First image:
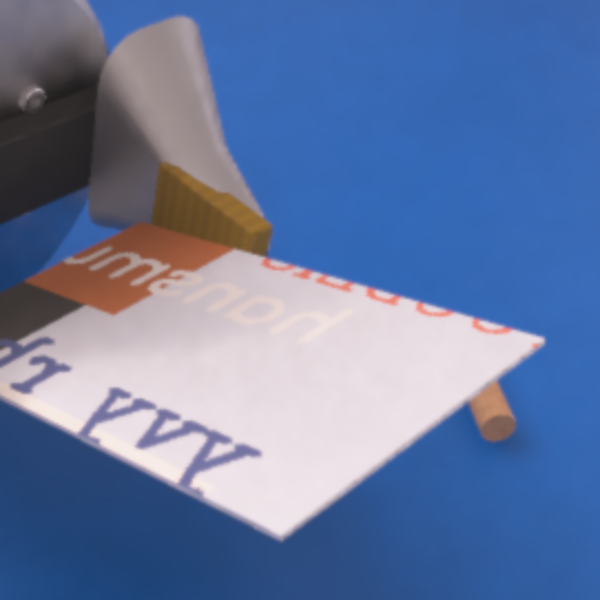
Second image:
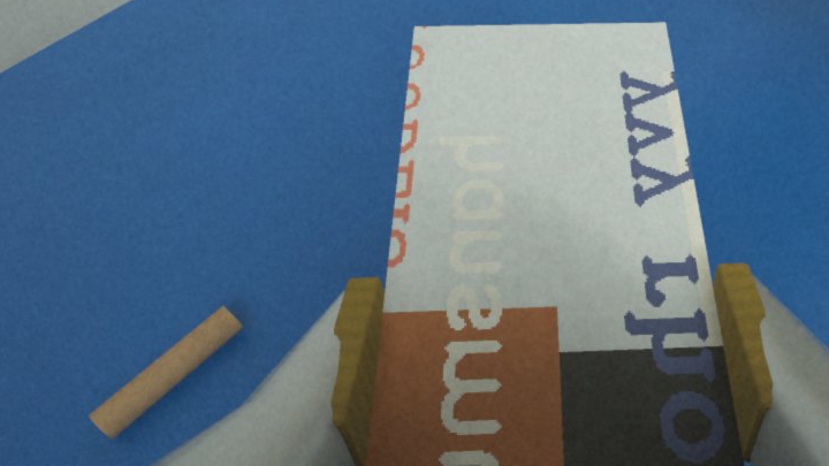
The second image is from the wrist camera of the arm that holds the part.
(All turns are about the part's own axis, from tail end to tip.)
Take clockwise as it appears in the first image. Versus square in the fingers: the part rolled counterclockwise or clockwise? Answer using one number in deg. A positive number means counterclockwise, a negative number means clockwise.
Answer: +1
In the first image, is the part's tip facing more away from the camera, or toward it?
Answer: Toward
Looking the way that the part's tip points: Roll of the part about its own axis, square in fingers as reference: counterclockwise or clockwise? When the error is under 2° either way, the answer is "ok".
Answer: ok
